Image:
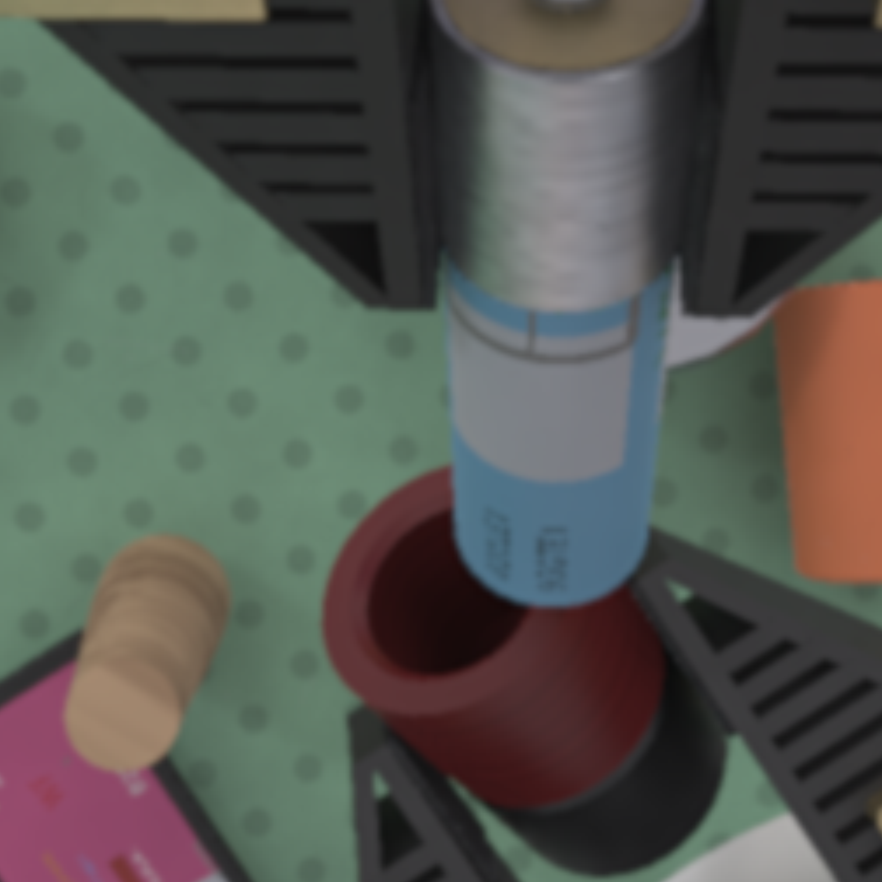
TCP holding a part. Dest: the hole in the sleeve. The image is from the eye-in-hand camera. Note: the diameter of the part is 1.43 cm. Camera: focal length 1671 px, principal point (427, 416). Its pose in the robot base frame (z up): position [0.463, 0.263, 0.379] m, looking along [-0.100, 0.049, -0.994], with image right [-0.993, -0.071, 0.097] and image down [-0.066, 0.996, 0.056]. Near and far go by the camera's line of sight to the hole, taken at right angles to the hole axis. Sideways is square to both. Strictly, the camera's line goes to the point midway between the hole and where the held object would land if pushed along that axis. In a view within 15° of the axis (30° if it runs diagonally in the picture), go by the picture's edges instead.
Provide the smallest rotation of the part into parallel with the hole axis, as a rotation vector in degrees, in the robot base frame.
[0, 18, 16]
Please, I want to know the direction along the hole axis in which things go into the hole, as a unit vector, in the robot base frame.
[-0.55, 0.54, -0.64]
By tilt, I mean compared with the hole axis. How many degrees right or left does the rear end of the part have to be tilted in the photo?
20° left.
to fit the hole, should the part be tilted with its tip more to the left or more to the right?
right
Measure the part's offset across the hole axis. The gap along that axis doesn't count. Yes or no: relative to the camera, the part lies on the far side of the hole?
No
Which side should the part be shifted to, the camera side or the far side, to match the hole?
The far side, 6.4 mm.
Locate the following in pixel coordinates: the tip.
(551, 526)
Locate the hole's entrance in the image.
(445, 582)
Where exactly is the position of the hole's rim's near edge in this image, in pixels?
(494, 642)
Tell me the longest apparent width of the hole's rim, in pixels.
192 px
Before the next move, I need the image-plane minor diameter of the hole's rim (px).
148 px
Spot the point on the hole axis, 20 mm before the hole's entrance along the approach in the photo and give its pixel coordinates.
(323, 451)
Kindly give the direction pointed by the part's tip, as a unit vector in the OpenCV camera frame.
[0.04, 0.61, 0.79]
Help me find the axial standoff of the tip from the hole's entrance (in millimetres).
4.6 mm
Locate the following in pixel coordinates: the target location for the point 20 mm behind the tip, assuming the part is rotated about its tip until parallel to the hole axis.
(434, 379)
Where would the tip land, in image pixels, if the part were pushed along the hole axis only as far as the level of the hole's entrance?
(574, 556)
